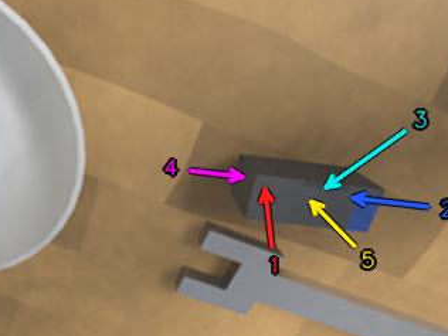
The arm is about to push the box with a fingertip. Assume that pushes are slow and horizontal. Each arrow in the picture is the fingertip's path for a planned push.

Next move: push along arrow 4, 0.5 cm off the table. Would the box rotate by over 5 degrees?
No.
